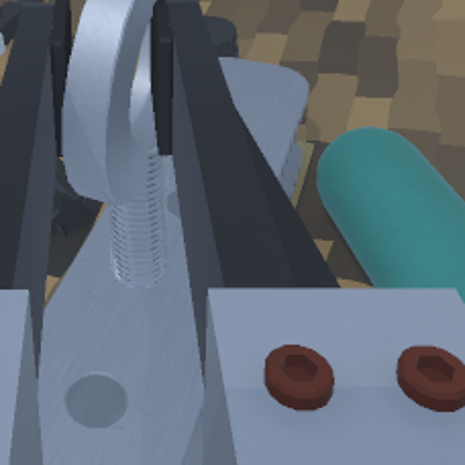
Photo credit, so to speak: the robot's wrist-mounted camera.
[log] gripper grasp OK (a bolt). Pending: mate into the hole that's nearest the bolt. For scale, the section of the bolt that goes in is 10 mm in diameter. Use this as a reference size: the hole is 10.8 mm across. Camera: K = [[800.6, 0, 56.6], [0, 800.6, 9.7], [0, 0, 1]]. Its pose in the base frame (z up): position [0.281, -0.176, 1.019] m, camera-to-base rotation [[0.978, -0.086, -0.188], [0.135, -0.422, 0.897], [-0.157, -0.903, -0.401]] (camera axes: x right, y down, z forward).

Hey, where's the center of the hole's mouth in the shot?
(96, 398)

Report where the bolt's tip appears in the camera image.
(138, 267)

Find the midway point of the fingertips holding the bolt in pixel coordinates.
(111, 36)

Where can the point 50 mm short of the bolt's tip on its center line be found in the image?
(137, 54)

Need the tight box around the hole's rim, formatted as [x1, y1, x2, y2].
[66, 373, 126, 426]

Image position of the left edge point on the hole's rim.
(66, 398)

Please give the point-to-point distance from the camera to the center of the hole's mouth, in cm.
16.0 cm

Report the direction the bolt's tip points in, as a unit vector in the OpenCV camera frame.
[0.06, 0.82, 0.57]

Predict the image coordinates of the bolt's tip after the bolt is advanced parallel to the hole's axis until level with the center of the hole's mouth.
(139, 338)

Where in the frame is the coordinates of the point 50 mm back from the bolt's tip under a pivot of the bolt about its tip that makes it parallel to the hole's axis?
(136, 27)

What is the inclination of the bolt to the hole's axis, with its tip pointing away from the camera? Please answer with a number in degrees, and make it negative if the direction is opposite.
+8

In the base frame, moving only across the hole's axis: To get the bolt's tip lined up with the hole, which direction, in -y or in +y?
-y

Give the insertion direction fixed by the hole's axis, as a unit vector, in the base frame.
[-0.11, 0.03, -0.99]

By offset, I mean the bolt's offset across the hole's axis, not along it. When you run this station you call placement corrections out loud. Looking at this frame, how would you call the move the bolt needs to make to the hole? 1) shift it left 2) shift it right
1

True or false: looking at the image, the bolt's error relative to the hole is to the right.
True

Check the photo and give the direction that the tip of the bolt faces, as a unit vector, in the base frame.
[-0.12, 0.18, -0.98]

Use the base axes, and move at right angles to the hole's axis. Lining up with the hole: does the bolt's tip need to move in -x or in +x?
-x

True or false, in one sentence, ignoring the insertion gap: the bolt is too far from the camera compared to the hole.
True, it is too far from the camera.

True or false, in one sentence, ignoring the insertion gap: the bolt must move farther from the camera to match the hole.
False, it must not move farther from the camera.

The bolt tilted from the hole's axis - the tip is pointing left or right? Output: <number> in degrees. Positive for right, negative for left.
0

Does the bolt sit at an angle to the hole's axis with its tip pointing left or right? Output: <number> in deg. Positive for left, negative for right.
0
